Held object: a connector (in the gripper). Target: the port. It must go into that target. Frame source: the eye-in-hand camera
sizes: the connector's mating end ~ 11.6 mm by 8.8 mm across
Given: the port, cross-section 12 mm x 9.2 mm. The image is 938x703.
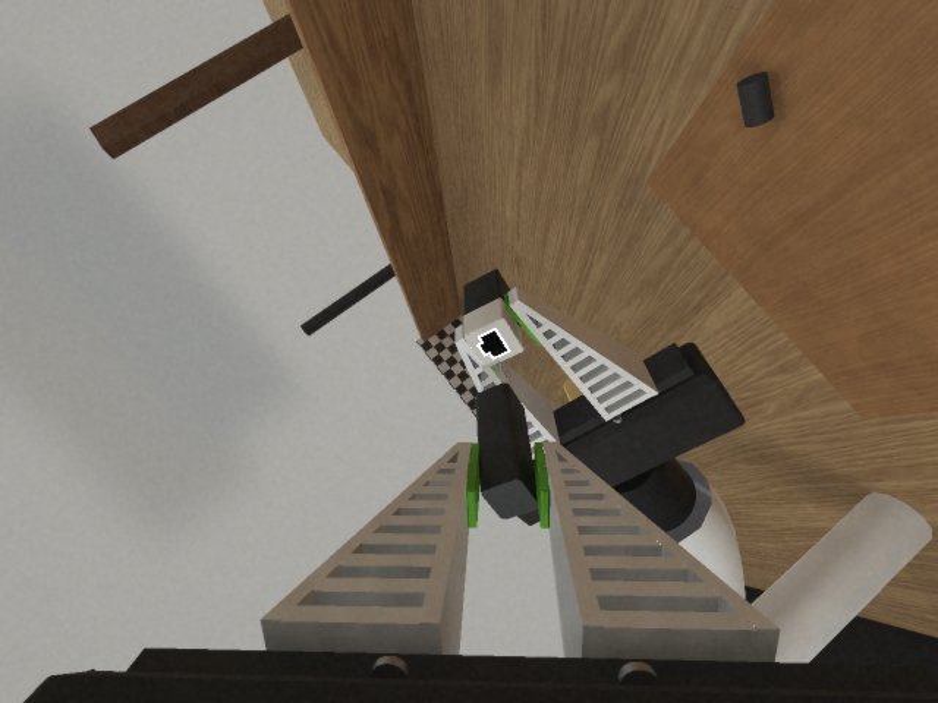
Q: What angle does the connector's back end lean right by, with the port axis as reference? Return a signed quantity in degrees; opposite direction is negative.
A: 0
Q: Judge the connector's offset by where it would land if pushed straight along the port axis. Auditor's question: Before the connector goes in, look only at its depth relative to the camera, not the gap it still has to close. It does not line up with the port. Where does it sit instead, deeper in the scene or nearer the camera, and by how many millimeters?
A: Nearer the camera, 6.8 mm
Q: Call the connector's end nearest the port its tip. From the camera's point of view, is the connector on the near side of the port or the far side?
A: The near side.
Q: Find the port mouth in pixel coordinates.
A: (494, 344)
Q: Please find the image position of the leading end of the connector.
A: (497, 373)
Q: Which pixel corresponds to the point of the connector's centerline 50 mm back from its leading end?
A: (509, 486)
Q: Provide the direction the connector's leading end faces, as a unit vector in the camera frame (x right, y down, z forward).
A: [-0.02, -0.60, 0.80]
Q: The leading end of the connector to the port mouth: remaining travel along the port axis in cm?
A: 2.82 cm
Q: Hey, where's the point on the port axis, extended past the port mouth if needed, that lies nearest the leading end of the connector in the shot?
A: (498, 388)
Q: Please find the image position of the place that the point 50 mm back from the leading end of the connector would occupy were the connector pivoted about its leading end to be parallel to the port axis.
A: (507, 485)
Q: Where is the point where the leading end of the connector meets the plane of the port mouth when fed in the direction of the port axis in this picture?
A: (493, 330)
